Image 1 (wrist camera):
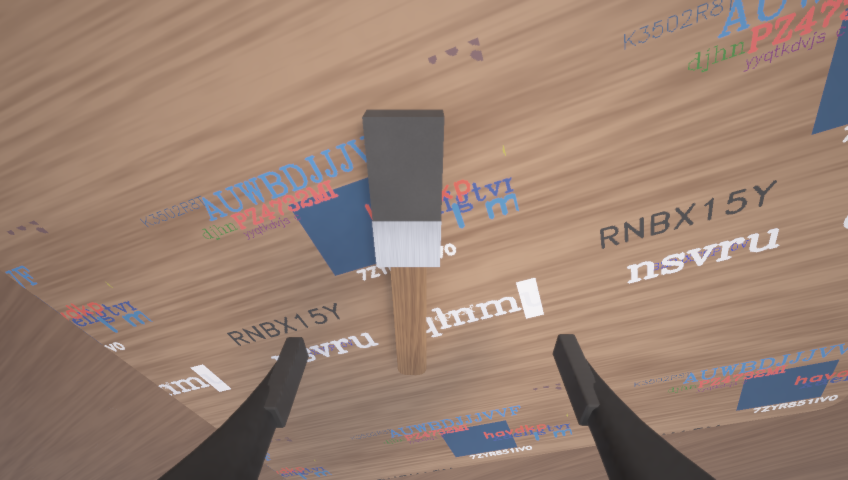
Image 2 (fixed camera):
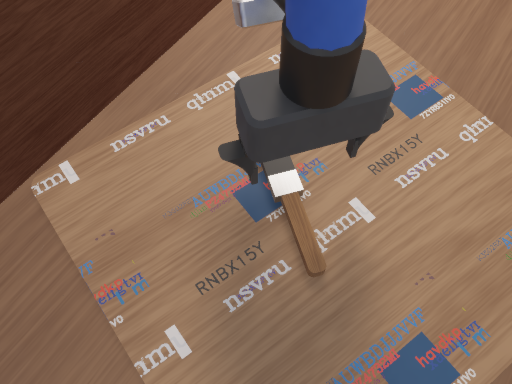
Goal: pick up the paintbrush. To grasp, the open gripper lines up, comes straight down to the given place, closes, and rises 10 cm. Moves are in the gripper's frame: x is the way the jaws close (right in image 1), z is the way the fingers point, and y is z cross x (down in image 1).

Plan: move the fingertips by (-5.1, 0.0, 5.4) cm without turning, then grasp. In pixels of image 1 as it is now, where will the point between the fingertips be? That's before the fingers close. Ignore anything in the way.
(328, 259)

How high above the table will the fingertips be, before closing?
0.6 cm

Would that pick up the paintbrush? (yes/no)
no

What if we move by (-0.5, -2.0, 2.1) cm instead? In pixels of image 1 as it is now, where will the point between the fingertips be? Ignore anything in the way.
(415, 268)

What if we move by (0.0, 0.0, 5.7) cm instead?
(428, 254)

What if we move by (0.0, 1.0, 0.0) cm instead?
(430, 361)

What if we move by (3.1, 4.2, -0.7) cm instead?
(504, 421)
